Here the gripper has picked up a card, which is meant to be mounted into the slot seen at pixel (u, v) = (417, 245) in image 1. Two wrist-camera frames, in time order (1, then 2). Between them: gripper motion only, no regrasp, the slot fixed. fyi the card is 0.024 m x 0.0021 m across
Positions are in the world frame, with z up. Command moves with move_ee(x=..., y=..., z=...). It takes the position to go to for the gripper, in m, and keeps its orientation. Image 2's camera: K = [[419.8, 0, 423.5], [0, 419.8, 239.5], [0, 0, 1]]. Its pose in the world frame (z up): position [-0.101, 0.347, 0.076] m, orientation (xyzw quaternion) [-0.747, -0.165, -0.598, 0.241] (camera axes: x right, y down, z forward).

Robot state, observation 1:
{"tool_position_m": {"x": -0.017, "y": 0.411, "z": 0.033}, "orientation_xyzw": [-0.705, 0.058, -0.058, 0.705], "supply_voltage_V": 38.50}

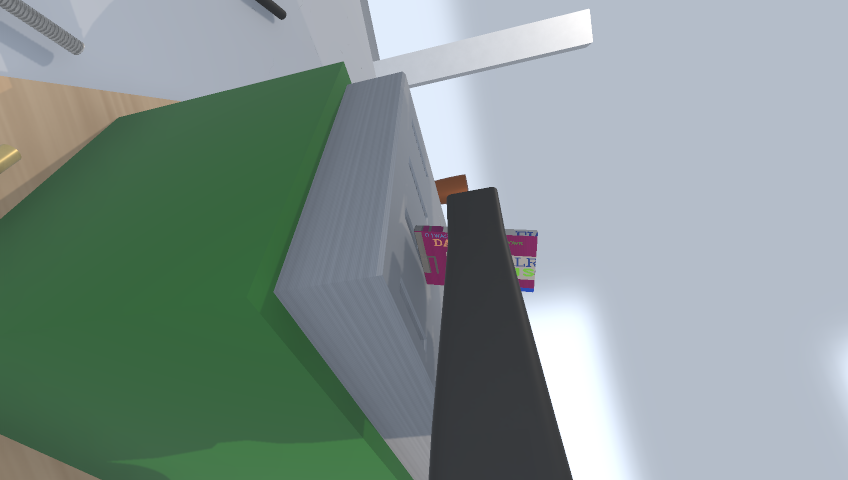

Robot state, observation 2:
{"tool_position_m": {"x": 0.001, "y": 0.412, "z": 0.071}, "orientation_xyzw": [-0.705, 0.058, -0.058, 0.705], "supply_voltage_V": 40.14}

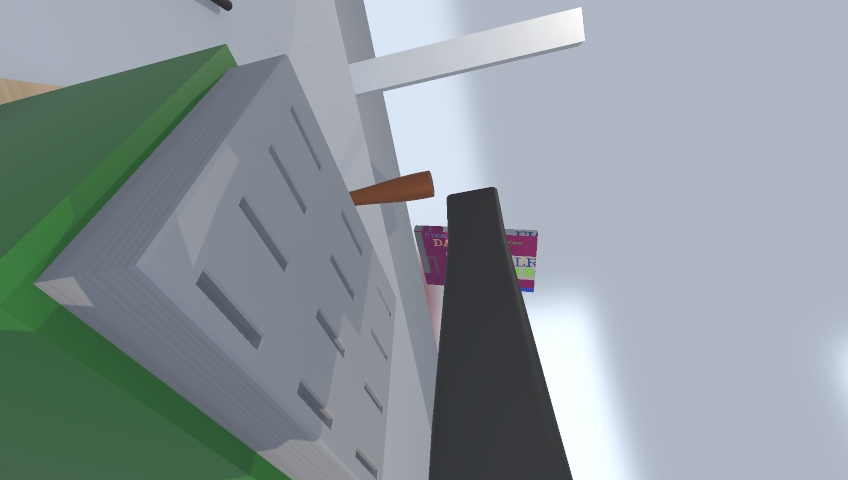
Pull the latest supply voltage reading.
40.14 V
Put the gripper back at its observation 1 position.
move_ee(x=-0.017, y=0.411, z=0.033)
